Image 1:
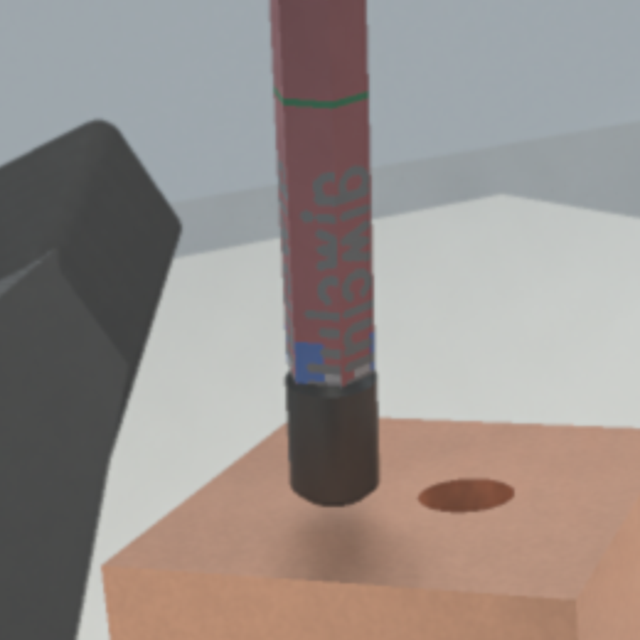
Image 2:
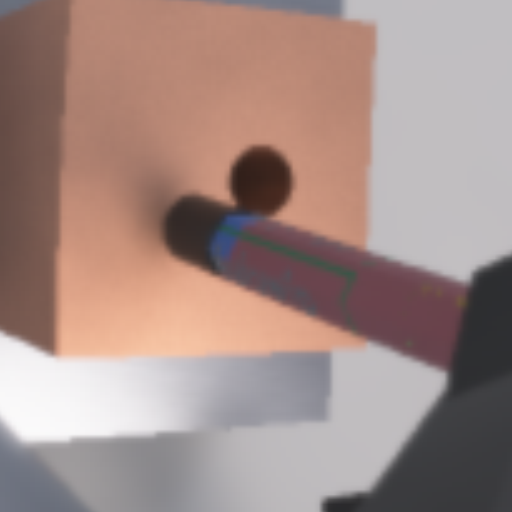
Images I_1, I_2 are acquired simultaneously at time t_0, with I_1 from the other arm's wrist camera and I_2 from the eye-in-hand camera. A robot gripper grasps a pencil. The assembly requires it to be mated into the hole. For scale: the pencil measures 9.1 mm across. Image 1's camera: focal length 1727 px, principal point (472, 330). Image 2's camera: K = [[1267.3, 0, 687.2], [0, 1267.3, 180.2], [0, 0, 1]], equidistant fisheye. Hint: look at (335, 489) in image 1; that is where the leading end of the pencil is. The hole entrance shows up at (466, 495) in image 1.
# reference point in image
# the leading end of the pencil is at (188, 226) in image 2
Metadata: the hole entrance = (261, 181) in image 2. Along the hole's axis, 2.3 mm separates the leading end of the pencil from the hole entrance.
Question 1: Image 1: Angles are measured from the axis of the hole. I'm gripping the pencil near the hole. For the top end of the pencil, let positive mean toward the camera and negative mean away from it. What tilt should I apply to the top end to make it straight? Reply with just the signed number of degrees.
-10

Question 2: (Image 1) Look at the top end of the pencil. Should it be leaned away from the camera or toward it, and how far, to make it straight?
Away from the camera, 10 degrees

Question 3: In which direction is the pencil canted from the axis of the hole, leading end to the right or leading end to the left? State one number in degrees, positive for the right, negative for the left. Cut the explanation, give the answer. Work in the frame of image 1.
-3

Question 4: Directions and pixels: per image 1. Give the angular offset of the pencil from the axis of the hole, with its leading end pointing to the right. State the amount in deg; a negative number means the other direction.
-3

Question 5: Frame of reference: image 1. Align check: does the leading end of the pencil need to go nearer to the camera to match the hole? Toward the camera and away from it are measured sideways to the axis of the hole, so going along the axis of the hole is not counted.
No

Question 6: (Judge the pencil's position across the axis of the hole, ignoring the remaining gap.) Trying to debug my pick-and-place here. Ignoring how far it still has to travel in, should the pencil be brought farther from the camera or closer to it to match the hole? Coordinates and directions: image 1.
Farther
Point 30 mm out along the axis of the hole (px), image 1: (448, 207)
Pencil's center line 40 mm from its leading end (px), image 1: (321, 107)
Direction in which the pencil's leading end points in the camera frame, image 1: [0.00, 0.91, 0.41]
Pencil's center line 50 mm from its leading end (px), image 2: (425, 316)
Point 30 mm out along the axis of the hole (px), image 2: (373, 184)
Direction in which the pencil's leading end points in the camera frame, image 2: [-0.77, -0.15, 0.62]
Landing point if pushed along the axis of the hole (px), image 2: (182, 226)
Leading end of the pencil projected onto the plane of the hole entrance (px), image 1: (337, 510)

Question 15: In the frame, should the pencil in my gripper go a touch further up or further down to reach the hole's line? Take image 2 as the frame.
up

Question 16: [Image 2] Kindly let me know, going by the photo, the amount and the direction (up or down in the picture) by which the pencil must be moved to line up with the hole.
Up, 7 mm
